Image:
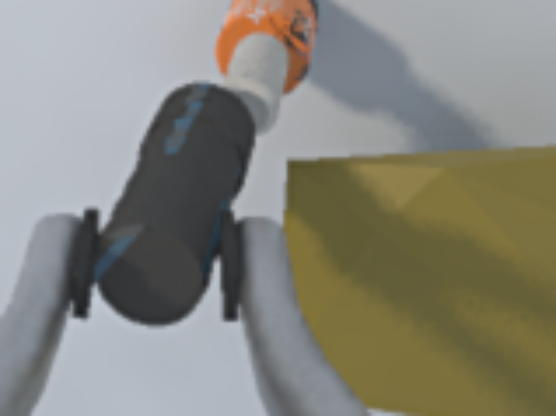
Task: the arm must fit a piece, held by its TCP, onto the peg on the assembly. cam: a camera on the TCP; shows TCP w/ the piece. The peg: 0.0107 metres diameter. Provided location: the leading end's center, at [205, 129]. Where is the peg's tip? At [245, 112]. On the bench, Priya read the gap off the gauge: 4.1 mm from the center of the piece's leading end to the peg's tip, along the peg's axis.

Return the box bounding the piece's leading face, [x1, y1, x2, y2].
[156, 81, 256, 175]
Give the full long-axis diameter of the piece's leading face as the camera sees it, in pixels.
103
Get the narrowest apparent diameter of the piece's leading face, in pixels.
91
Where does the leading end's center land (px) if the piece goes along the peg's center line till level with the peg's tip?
[209, 118]
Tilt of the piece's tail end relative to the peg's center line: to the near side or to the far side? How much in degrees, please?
0.9° to the near side
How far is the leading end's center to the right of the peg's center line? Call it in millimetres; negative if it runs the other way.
-5
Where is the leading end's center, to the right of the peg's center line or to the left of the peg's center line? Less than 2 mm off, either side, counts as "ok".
Left
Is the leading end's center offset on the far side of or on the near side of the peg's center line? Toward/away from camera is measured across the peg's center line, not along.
Far side
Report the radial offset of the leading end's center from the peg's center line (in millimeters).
6
